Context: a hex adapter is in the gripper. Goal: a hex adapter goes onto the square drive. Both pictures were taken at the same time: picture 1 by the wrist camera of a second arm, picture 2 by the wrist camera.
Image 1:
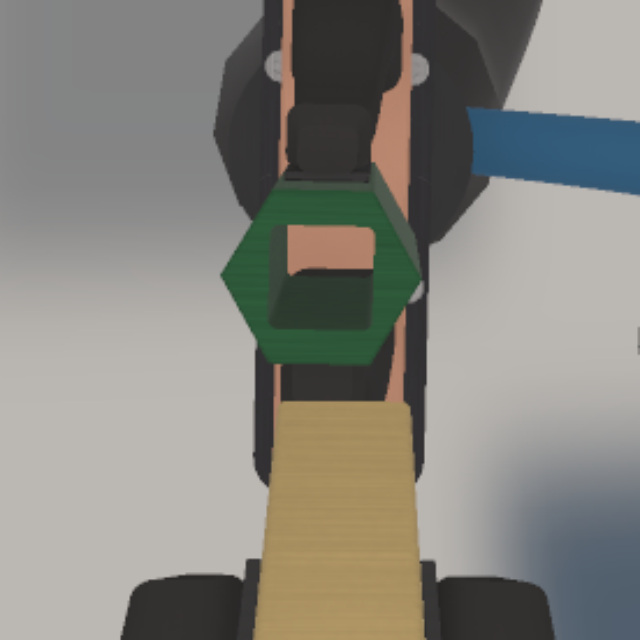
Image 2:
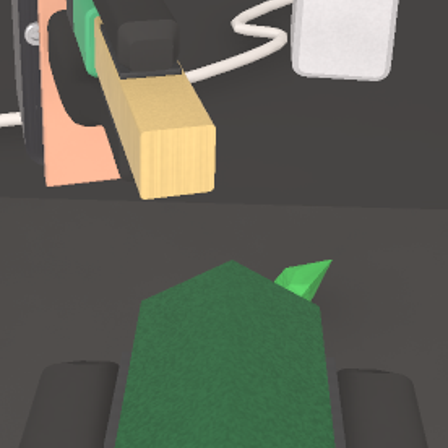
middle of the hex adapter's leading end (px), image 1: (321, 277)
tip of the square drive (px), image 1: (343, 458)
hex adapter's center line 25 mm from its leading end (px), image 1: (330, 235)
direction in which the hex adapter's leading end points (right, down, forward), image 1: [0.01, 0.02, -1.00]
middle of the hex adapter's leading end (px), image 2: (229, 344)
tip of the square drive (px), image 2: (178, 162)
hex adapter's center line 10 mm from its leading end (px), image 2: (226, 422)
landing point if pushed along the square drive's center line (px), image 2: (162, 181)
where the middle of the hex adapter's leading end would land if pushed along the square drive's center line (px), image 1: (309, 480)

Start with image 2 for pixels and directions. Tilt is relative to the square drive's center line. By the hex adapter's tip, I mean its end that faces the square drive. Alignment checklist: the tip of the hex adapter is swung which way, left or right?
right

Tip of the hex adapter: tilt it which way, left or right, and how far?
15° to the left

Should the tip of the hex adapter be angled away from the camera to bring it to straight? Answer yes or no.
no

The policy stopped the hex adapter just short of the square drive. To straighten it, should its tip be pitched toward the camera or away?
Its tip should be pitched toward the camera.

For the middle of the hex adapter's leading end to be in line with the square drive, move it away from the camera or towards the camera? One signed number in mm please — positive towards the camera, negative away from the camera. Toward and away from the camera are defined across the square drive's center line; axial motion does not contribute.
2

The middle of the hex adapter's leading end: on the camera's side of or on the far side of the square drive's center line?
far side

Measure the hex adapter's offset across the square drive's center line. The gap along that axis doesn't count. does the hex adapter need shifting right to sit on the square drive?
yes

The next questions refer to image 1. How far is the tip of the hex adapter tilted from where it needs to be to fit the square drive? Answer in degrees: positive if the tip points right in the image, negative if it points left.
-2°

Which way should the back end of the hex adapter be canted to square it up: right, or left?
It should be canted left.
